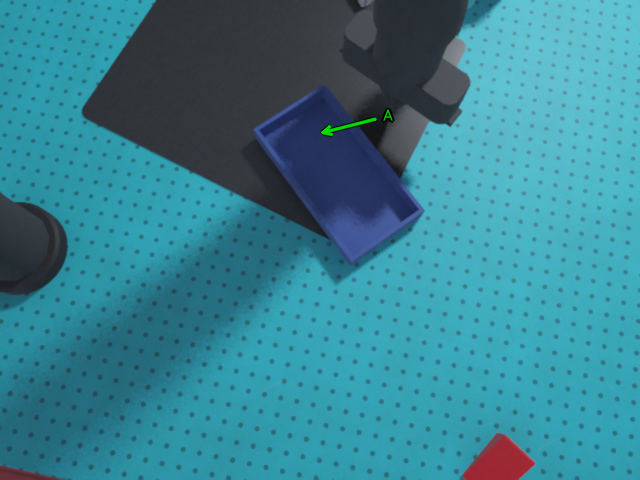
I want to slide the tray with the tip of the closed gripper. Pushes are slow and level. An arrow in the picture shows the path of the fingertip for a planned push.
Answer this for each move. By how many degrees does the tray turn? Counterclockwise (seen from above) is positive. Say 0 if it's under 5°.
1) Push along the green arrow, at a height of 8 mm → 21
